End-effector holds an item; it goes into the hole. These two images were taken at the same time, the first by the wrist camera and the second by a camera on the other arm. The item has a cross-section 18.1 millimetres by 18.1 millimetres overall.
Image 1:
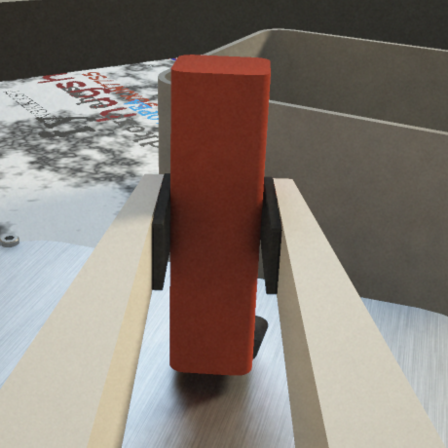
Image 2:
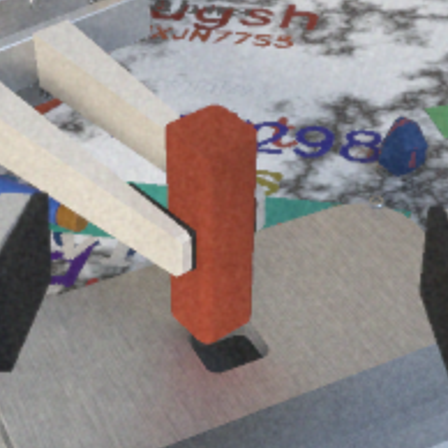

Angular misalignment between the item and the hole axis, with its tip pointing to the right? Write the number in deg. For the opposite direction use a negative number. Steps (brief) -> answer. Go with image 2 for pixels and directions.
Tip at x=211, y=314
50 mm back along its center line: x=211, y=175
If it were straight, that would be at x=202, y=169
The difference has a component of 8.5 px to the right
At about 3.93 px/mm, that's 8.5 / 3.93 = 2.2 mm
Its top leans asin(2.2 / 50) = 3° that way, so its tip points to the left
Final answer: -3
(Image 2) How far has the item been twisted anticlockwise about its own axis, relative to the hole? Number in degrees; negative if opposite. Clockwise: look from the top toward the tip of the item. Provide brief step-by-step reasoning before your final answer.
Across its tip, its midline runs from x=185, y=328 to x=235, y=300
Matched to the hole, that would run from x=182, y=323 to x=239, y=305
So it's rolled about 13° anticlockwise
Final answer: +13
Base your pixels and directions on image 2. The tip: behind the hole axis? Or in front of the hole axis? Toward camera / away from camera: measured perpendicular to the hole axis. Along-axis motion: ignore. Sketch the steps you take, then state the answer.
Image 2: tip at x=211, y=314, hole at x=228, y=343
Image 1: tip at x=212, y=349, hole at x=224, y=332
Let g be the gap along the axis, d the offset away from image 2's camera, and s the offset to the right in image 2
s ≈ -4.3 mm
In image 2 it looks 8.7 mm out along the axis: 0.72 g + 0.69 d + 0.01 s = 8.7
In image 1 it looks -3.9 mm out along the axis: 0.8 g - 0.47 d + 0.37 s = -3.9
Solving: g = 2.8 mm, d = 9.7 mm
Final answer: Behind
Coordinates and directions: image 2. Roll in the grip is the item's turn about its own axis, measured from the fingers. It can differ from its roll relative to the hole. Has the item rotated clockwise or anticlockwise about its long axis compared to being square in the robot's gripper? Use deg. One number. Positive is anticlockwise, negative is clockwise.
-3
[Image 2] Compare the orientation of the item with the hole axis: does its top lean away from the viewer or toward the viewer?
Toward
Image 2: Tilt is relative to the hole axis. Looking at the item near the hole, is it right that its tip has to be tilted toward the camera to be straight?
Yes
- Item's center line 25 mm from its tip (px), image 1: x=215, y=249
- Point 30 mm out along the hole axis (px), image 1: x=228, y=222
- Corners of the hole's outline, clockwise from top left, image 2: x=183, y=334, x=243, y=313, x=274, y=353, x=211, y=376
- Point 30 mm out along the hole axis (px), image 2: x=224, y=261
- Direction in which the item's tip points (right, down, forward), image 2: [-0.02, 0.74, 0.67]
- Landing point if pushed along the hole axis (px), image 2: x=211, y=321
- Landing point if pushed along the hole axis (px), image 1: x=211, y=359
